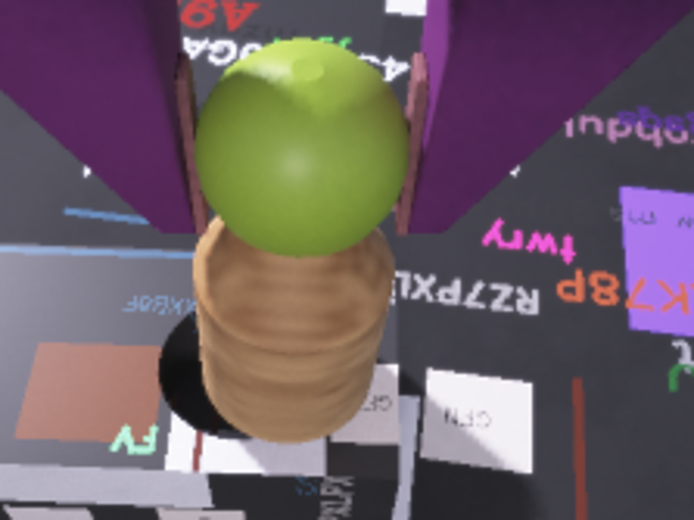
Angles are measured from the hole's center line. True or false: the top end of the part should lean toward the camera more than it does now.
False
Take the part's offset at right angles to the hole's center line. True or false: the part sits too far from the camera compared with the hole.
False
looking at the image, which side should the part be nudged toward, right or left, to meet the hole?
left
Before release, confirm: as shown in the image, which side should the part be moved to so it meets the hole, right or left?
Left
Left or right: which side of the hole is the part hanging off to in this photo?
right
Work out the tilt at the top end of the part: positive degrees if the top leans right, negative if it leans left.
+2°
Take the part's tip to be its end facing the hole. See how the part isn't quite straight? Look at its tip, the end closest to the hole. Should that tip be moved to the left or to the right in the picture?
Right
